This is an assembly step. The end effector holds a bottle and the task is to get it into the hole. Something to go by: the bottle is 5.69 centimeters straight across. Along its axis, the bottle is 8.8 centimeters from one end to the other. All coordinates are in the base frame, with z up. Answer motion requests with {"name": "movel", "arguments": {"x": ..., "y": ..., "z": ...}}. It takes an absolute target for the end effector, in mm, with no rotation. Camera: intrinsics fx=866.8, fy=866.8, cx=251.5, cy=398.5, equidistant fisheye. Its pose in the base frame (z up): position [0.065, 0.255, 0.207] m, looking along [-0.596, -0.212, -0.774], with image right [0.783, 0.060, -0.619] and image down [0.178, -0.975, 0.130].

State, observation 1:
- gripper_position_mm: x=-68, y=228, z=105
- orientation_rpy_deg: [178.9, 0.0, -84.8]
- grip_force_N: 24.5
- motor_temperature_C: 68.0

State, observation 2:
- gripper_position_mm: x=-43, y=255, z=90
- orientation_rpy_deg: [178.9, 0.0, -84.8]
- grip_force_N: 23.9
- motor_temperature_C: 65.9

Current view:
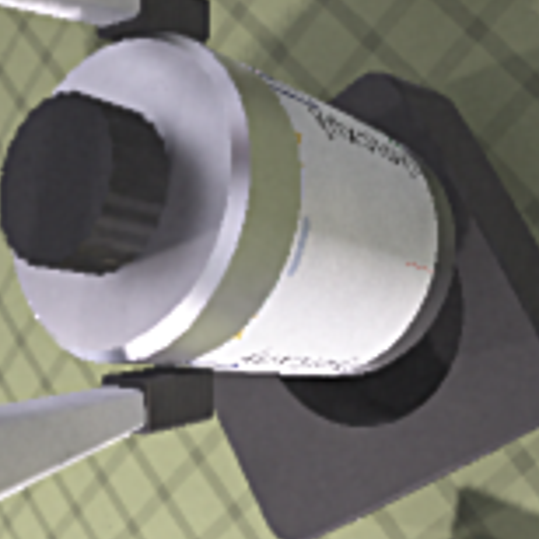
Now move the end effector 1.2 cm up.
{"name": "movel", "arguments": {"x": -43, "y": 255, "z": 102}}
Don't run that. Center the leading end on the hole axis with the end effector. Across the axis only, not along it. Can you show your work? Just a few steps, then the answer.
Now at x=-43, y=255, z=90
Move by x=0, y=-13, z=0
x: -43 + 0 = -43
y: 255 - 13 = 242
z: 90 + 0 = 90
Answer: {"name": "movel", "arguments": {"x": -43, "y": 242, "z": 90}}
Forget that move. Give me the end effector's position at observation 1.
x=-68, y=228, z=105
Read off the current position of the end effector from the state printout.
x=-43, y=255, z=90
